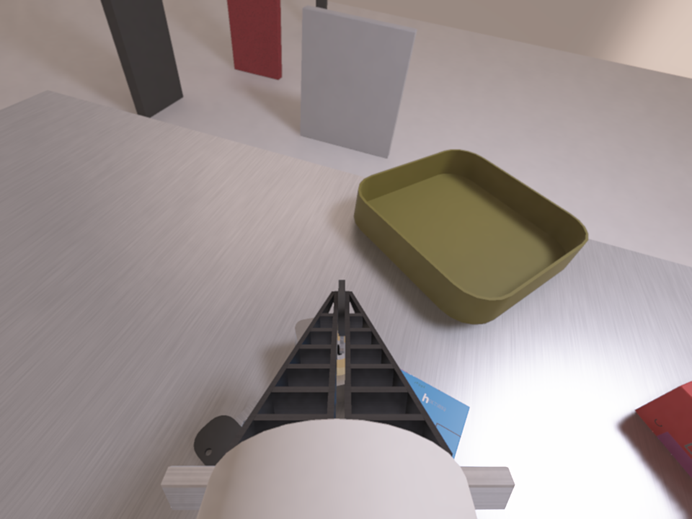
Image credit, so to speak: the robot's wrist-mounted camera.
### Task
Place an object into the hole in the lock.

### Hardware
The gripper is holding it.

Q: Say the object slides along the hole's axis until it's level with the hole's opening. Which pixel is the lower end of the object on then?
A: (339, 365)
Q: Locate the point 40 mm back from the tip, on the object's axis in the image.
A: (341, 294)
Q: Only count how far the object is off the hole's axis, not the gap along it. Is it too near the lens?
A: Yes
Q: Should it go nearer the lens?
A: No
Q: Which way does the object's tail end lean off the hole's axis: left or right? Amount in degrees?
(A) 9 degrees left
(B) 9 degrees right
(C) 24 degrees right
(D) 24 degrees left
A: A
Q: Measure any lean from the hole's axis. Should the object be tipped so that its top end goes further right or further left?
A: right
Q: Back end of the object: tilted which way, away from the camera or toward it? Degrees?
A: Away from the camera, 16°
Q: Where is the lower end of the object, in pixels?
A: (342, 352)
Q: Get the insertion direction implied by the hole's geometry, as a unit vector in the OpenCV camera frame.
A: [-0.11, 0.67, 0.73]
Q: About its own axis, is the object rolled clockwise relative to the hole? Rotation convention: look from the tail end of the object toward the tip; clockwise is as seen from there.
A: Yes
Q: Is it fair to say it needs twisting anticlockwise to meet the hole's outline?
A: Yes
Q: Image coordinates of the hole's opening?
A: (338, 349)
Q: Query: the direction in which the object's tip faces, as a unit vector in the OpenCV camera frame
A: [0.00, 0.87, 0.50]
